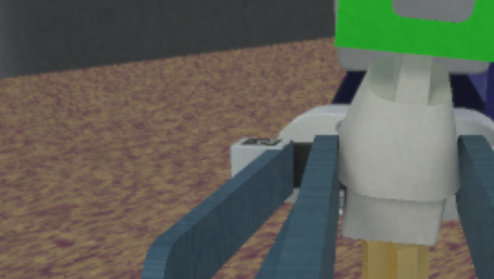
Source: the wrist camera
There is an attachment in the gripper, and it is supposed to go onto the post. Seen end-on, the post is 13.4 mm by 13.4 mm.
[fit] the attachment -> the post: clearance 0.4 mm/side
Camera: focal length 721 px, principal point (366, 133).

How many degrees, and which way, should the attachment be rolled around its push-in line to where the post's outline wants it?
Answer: 18° counterclockwise.
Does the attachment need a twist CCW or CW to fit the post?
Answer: It needs an 18° twist CCW.
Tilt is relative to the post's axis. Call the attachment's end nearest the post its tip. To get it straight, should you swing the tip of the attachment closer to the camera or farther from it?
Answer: closer
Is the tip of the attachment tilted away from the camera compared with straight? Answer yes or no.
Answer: yes
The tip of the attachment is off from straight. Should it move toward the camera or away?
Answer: toward
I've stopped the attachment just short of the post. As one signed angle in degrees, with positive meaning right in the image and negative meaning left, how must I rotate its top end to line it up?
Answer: -7°
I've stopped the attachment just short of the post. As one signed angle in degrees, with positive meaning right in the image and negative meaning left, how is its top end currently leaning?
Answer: 7°
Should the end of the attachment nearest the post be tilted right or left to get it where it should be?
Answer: right
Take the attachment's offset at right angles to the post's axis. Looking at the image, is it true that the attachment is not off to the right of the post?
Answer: Yes
